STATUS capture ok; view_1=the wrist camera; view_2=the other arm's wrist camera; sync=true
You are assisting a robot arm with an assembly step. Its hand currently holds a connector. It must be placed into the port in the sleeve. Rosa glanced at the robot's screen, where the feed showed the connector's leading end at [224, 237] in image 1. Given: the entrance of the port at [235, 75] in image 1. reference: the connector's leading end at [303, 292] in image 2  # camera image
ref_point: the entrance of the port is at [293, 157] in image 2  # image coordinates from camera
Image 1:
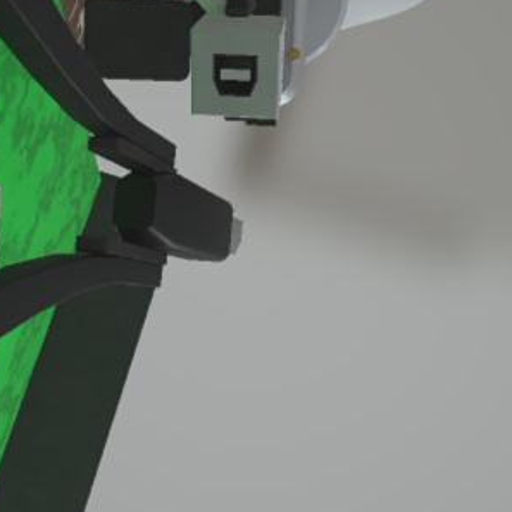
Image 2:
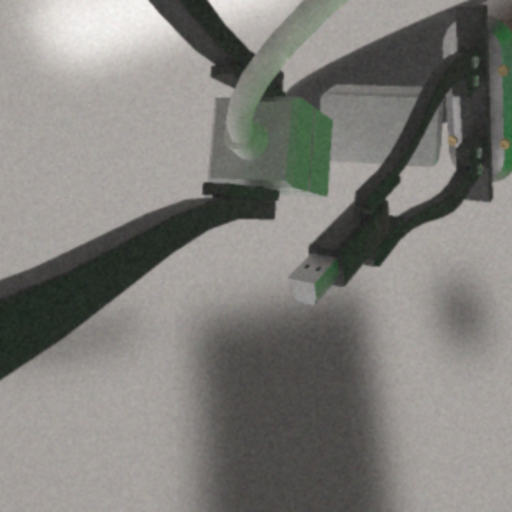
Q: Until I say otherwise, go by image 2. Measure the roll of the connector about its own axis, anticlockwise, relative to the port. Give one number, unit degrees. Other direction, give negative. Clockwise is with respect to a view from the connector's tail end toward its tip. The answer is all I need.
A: 3
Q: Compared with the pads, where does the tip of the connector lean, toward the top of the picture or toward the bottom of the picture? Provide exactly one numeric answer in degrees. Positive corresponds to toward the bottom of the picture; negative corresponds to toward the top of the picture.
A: 0
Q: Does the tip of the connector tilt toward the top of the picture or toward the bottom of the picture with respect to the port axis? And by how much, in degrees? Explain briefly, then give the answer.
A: Tip at [303, 292]
30 mm back along its center line: [356, 233]
If it were straight, that would be at [337, 284]
The difference has a component of 54.0 px toward the top of the picture
At about 3.4 px/mm, that's 54.0 / 3.4 = 15.9 mm
Its tail end leans asin(15.9 / 30) = 32° that way, so its tip points toward the bottom of the picture
Final answer: down, 32°
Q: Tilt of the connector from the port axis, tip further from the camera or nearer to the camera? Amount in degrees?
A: further, 13°
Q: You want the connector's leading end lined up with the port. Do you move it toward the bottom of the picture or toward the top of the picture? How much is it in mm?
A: up, 32.5 mm
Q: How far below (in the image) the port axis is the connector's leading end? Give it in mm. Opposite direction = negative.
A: 32.5
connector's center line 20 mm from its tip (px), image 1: [192, 225]
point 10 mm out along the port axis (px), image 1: [229, 87]
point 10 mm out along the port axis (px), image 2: [307, 163]
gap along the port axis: 12.1 mm
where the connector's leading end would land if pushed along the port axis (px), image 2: [285, 295]
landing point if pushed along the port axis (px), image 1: [230, 214]
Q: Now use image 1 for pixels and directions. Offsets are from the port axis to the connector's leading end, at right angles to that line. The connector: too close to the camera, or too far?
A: Too far
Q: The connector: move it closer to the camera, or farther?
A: Closer
